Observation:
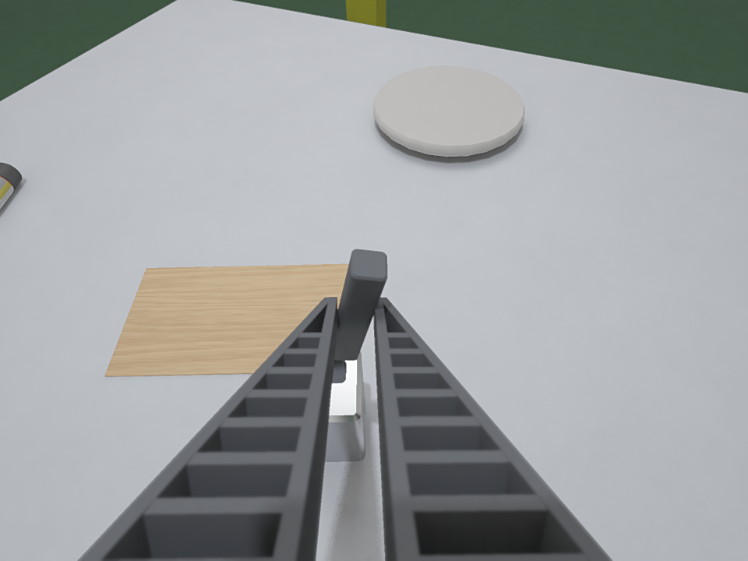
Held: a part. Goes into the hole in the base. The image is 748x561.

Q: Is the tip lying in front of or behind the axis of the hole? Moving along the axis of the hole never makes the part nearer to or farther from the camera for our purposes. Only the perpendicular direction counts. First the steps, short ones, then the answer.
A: Tip at (344, 348), hole at (333, 371)
Gap along the axis ≈ 31.7 mm
Pushed straight in, it lands at (349, 389)
Its miss has a component of 20.8 px toward the viewer
Scale that way ≈ 2.29 px/mm
Offset = 20.8 / 2.29 = 9.1 mm
Answer: In front

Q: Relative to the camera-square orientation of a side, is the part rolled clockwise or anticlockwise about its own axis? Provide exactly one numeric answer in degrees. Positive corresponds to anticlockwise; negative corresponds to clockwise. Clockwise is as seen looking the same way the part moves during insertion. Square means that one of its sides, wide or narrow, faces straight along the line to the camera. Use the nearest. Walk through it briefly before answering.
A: Across its tip, its midline runs from (332, 347) to (355, 349)
Square to the camera, that would run from (332, 345) to (355, 352)
So it's rolled about 14° anticlockwise
Answer: +14

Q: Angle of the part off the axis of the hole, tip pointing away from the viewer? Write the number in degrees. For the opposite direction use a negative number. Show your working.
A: Tip at (344, 348)
30 mm back along its center line: (357, 303)
If it were straight, that would be at (336, 295)
The difference has a component of 9.7 px toward the viewer
At about 2.81 px/mm, that's 9.7 / 2.81 = 3.5 mm
Its top leans asin(3.5 / 30) = 7° that way, so its tip points away from the viewer
Answer: +7

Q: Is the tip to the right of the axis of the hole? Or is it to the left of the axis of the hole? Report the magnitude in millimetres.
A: 5.2 mm right

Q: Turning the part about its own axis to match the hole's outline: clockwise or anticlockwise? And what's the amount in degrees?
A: 0°

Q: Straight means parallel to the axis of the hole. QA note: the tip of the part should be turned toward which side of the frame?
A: Right

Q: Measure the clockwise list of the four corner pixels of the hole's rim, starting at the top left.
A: (320, 360), (346, 359), (346, 383), (319, 383)

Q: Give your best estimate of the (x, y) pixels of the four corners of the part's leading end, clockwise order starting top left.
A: (332, 336), (356, 338), (355, 360), (331, 358)

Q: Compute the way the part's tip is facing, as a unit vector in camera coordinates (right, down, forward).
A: [-0.18, 0.55, 0.82]

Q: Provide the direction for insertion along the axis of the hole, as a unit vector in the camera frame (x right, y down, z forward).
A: [0.02, 0.62, 0.78]

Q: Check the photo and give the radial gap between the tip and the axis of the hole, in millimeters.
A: 10.5
